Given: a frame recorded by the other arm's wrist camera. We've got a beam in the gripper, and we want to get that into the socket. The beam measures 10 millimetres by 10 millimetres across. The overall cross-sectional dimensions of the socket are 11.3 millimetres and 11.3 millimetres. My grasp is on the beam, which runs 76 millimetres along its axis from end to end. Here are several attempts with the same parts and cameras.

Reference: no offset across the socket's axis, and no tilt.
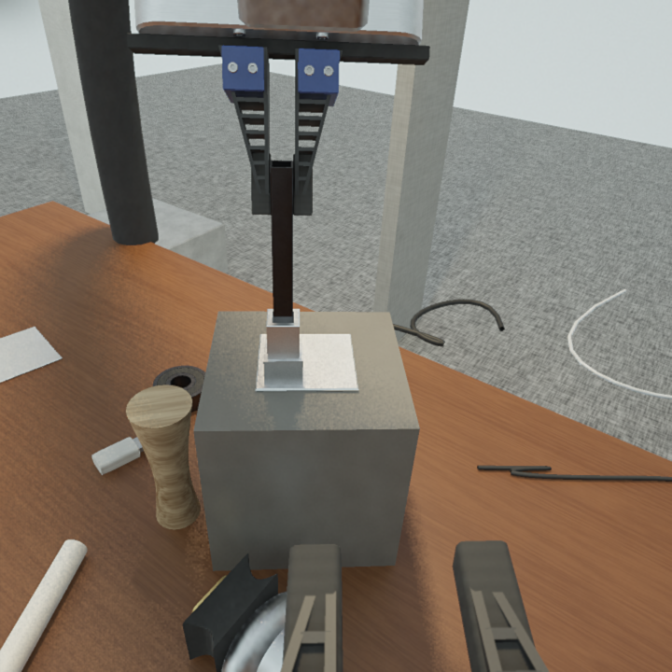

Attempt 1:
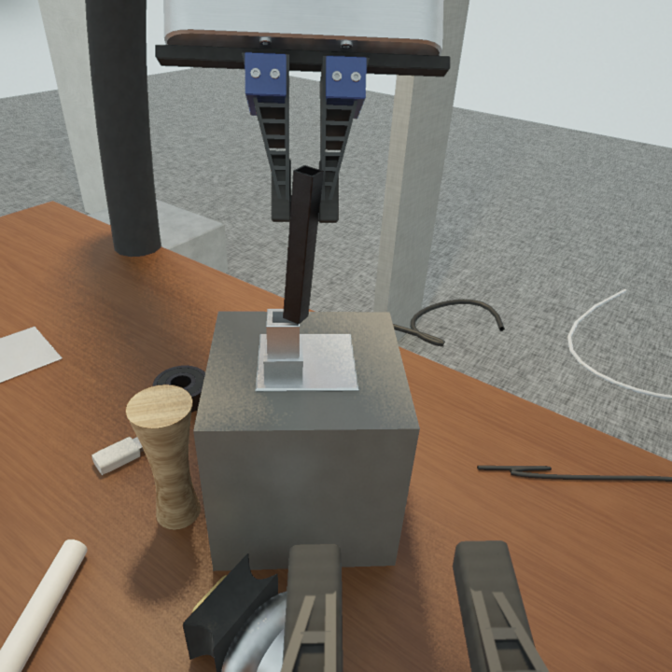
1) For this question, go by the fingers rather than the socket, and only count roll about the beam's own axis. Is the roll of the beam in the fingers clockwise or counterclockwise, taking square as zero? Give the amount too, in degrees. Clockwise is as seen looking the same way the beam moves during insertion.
32.0° clockwise

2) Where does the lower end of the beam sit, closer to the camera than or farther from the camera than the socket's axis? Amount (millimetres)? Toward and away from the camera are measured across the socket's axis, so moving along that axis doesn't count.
4 mm closer

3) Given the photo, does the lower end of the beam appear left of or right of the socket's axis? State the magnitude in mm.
6 mm right

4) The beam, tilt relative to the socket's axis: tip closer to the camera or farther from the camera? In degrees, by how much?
1.6° farther
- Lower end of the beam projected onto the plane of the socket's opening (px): (295, 321)
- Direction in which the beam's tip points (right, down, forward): [-0.11, 0.80, 0.59]
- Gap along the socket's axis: 3 mm

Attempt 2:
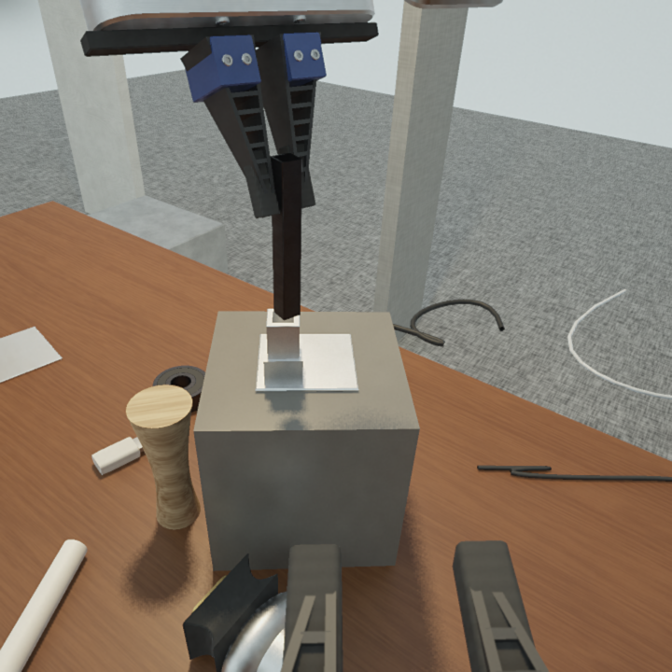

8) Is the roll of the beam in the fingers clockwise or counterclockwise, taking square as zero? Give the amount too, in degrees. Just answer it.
0.0°

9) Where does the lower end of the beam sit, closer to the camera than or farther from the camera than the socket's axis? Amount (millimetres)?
11 mm closer

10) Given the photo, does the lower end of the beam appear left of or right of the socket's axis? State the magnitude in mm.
2 mm right

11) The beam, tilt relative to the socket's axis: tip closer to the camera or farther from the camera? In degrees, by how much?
0.0°
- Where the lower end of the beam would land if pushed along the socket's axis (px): (287, 329)
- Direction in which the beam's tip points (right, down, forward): [-0.05, 0.82, 0.57]
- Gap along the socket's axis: 10 mm

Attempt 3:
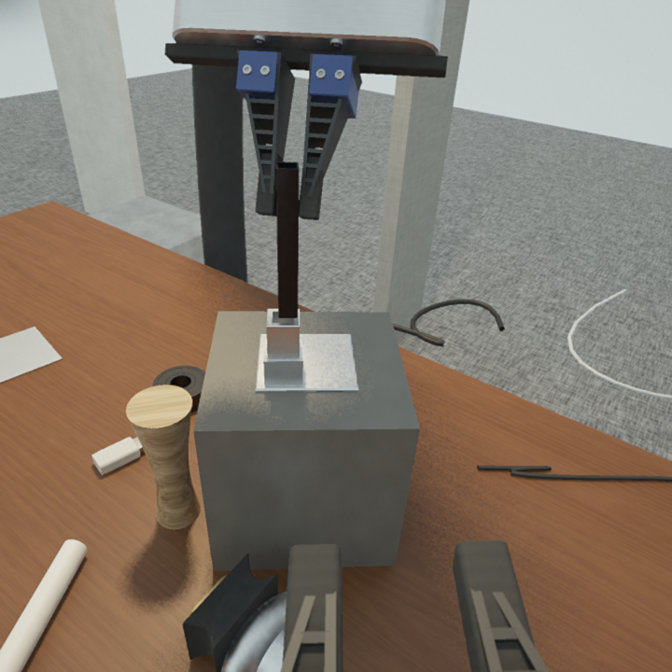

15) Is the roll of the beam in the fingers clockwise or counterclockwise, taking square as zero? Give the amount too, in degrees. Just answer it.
16.5° counterclockwise

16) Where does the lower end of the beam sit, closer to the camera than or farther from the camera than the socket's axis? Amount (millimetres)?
1 mm closer

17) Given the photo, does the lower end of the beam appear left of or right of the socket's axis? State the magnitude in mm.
2 mm right

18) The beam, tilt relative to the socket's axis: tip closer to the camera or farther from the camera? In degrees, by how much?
0.0°
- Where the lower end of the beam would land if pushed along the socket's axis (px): (287, 317)
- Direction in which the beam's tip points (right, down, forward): [-0.05, 0.82, 0.57]
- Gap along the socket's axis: 3 mm

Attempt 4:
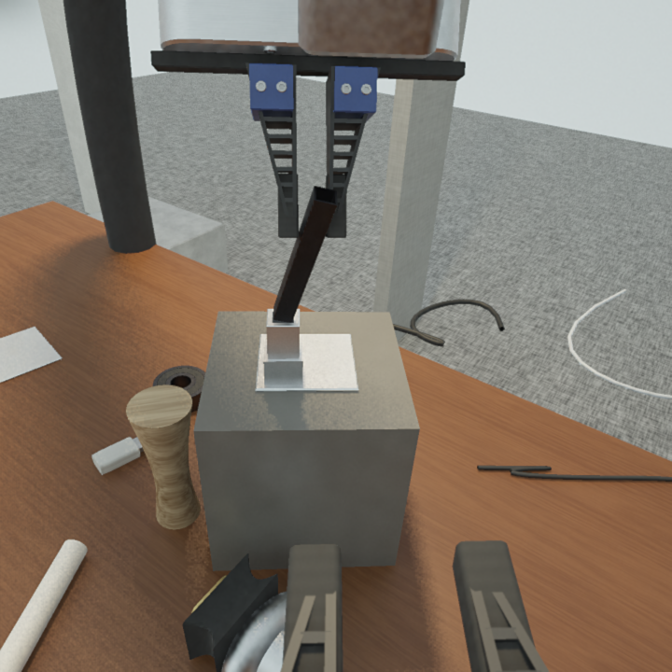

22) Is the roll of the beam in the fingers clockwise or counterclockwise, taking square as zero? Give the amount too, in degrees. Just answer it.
1.9° clockwise

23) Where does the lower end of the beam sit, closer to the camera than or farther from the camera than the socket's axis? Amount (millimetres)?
2 mm closer

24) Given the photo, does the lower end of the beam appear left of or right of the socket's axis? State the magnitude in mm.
0 mm

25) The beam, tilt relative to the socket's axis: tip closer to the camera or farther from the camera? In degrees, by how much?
16.2° farther
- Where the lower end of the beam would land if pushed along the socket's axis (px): (283, 319)
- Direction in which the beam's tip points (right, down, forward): [-0.30, 0.61, 0.73]
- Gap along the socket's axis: 3 mm

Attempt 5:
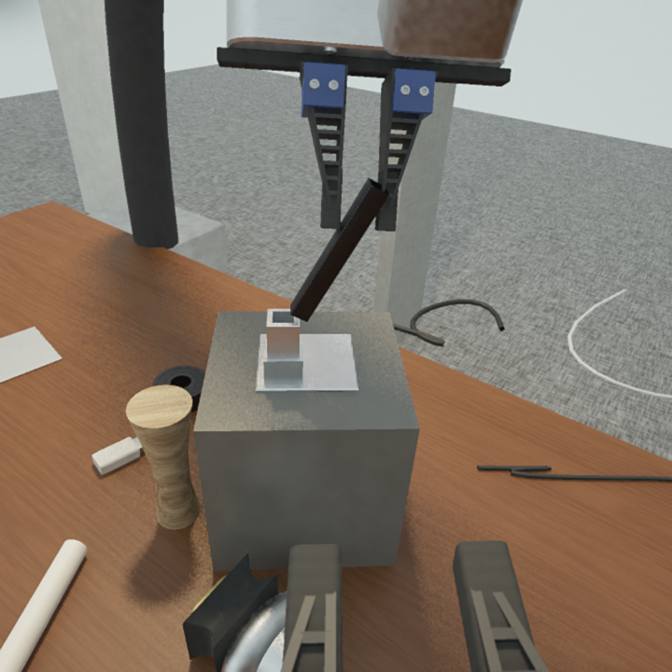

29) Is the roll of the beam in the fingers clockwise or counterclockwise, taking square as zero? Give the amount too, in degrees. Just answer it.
0.2° clockwise

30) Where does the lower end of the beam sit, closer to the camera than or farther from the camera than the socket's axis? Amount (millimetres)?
3 mm closer

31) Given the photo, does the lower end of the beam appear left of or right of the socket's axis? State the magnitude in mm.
8 mm right
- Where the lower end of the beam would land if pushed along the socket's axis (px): (298, 319)
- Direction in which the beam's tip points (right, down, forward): [-0.50, 0.72, 0.48]
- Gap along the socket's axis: 4 mm

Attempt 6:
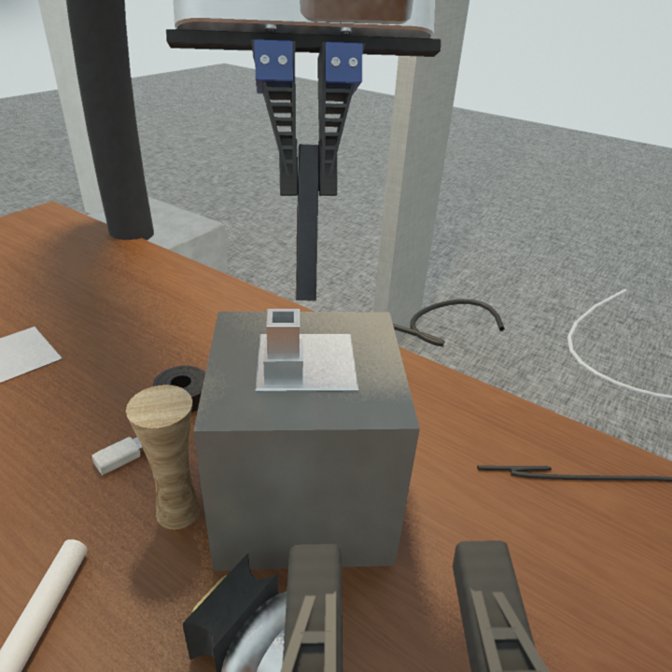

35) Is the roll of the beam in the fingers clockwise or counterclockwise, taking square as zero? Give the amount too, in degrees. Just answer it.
0.6° counterclockwise

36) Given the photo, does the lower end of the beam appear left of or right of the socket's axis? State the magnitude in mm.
12 mm right

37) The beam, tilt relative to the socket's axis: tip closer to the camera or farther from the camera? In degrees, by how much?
30.2° closer
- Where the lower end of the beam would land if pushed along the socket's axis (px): (305, 317)
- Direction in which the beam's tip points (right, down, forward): [-0.02, 1.00, 0.08]
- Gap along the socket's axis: 10 mm

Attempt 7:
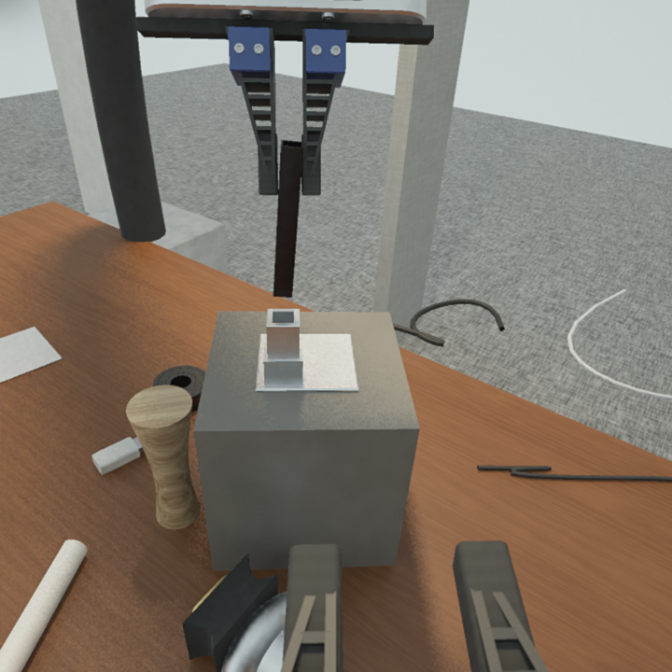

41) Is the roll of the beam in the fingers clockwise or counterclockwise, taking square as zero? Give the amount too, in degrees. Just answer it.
0.0°

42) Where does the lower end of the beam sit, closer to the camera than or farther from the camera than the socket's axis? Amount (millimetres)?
9 mm farther

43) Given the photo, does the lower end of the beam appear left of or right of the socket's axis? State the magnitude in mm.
0 mm

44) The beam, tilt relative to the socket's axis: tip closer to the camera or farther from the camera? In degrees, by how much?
0.1° closer
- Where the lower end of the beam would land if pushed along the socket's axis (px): (283, 308)
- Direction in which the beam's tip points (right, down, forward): [-0.11, 0.82, 0.56]
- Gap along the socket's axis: 10 mm
